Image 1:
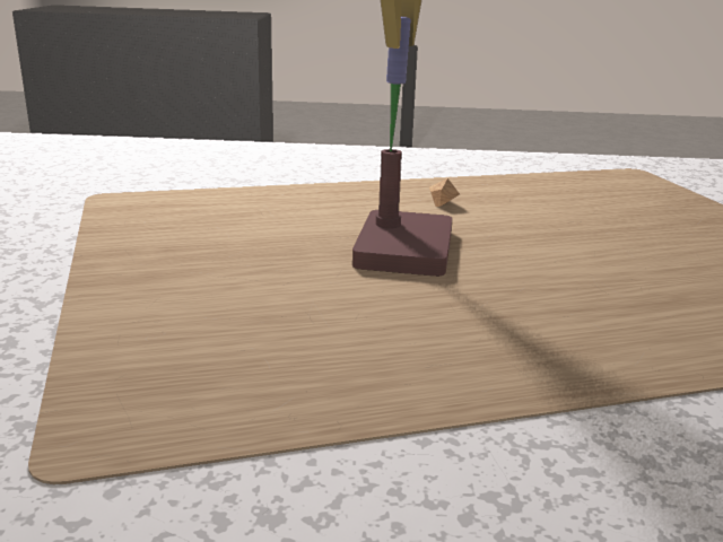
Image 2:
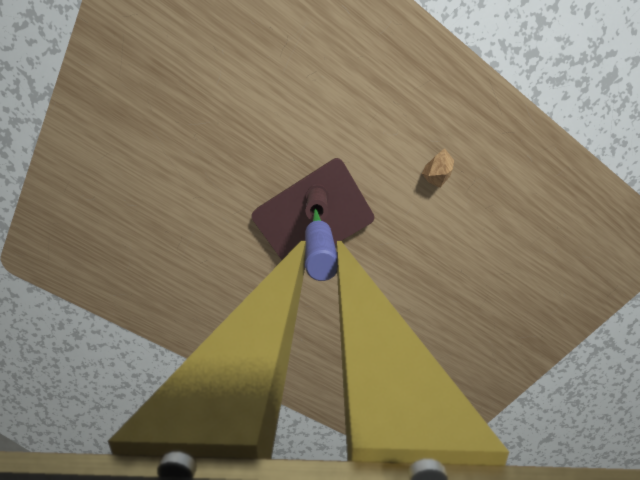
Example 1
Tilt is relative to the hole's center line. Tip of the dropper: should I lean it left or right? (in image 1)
Right.
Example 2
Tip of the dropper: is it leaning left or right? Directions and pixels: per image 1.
Left.
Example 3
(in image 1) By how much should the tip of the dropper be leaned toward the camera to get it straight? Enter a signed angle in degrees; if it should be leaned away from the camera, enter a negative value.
-2°
